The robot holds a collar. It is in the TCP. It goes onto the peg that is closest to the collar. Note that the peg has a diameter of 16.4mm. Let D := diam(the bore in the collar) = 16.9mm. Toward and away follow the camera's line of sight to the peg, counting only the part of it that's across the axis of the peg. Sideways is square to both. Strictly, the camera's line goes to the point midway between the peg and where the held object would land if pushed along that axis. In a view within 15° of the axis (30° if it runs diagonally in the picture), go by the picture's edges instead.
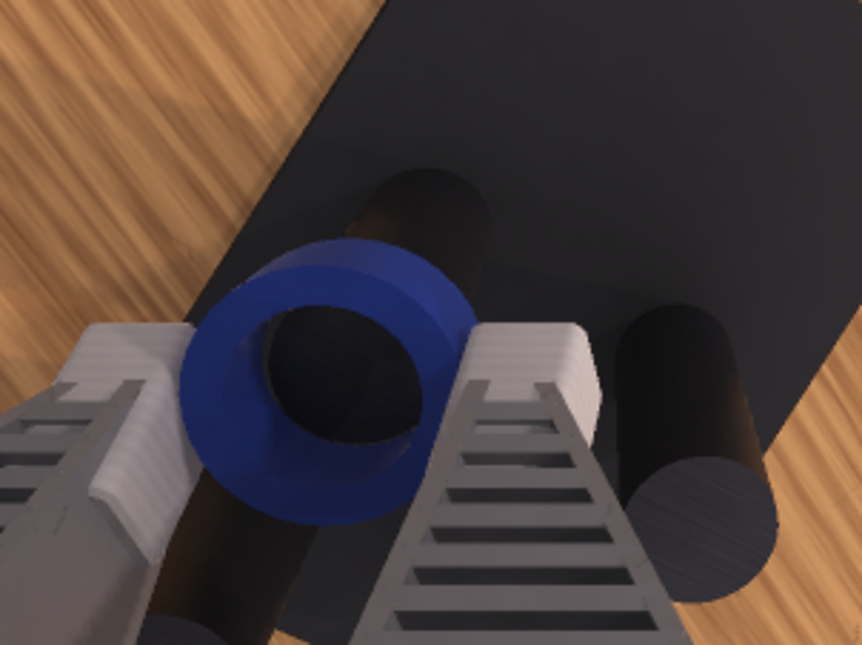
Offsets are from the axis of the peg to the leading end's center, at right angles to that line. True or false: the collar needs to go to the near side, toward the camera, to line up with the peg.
False

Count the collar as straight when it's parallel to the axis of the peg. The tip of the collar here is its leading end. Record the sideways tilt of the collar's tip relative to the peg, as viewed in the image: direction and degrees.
Right, 7°

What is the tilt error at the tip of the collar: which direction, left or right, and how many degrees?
Right, 7°

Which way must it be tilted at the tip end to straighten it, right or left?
left

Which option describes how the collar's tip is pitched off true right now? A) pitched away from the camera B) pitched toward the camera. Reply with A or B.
B

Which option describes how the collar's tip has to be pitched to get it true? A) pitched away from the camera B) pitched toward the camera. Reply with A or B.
A
